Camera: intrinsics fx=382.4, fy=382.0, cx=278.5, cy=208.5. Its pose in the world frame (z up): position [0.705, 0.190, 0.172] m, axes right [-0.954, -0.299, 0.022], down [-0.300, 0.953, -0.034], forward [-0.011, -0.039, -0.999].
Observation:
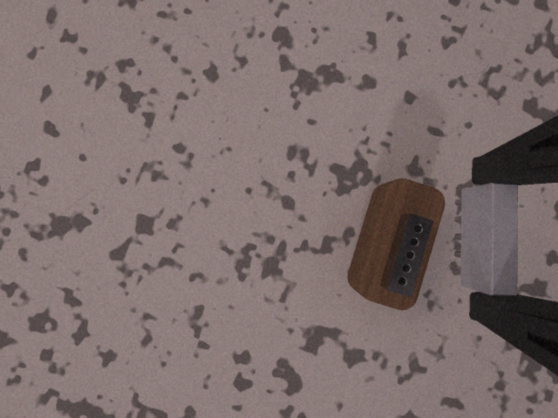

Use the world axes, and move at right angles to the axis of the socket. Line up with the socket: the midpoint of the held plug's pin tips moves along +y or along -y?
+y
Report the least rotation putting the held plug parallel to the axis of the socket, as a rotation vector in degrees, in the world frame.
[-1, -1, 0]
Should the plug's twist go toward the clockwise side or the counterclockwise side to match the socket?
clockwise
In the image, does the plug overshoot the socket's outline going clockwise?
No.
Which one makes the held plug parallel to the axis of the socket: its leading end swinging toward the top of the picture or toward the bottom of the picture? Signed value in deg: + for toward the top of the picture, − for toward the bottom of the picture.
1
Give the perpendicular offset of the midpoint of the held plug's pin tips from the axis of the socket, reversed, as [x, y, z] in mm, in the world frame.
[1.3, 8.6, 0.0]
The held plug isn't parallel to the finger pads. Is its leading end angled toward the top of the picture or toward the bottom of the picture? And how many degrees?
down, 1°
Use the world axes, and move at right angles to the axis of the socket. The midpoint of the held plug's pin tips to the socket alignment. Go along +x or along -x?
+x
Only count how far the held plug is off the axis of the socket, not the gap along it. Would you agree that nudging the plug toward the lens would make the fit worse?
No
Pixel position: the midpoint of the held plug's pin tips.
(457, 236)
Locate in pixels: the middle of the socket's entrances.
(410, 255)
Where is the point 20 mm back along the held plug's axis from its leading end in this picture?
(496, 238)
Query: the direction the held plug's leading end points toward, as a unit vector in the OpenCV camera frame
[-0.01, 0.05, 1.00]
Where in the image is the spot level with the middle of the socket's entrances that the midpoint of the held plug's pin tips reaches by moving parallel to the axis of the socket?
(420, 233)
